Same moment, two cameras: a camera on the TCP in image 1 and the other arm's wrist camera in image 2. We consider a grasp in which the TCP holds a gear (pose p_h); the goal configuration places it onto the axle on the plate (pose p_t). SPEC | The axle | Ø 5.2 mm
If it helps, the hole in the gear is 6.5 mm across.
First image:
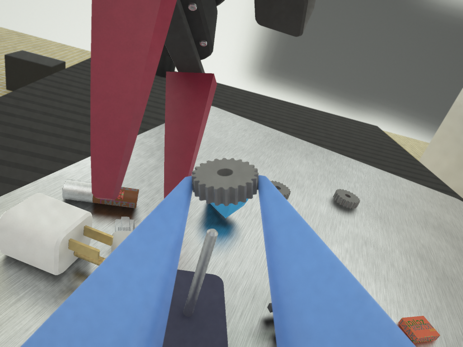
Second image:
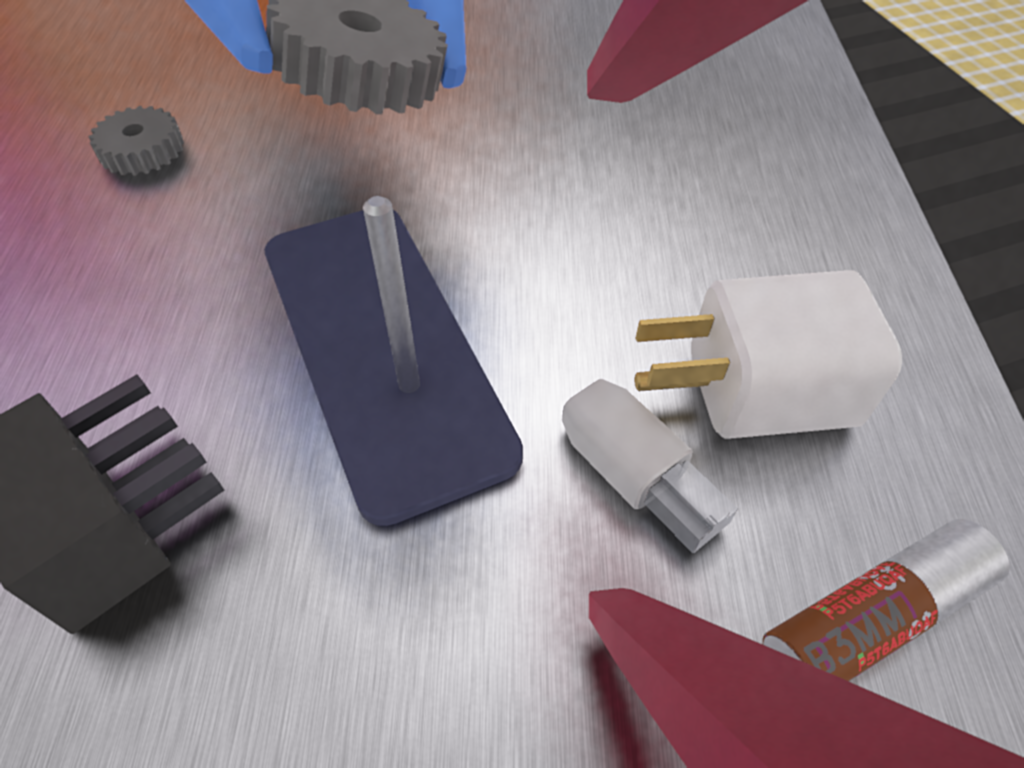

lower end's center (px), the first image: (225, 187)
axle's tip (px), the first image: (213, 230)
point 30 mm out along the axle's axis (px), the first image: (230, 173)
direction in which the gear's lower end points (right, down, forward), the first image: [0.02, 0.88, 0.47]
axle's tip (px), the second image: (376, 201)
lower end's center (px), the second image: (354, 67)
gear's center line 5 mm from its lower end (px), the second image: (358, 35)
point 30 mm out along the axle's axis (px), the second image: (348, 41)
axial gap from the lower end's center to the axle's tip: 24 mm
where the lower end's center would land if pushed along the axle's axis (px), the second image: (376, 192)
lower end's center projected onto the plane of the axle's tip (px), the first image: (211, 233)

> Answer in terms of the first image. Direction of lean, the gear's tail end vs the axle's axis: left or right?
left

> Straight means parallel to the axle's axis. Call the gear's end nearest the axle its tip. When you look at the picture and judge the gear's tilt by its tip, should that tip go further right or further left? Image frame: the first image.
The tip should go further left.

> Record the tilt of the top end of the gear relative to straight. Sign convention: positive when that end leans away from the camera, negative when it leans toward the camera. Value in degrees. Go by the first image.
-3°

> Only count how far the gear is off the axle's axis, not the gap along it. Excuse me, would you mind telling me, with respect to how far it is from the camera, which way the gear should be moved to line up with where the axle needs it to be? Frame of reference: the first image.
Farther from the camera

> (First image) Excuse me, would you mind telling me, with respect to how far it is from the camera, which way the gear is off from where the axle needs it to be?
Too near the camera

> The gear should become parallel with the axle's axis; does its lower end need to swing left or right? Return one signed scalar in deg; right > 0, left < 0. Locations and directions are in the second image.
16

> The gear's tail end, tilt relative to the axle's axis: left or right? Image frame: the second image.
right
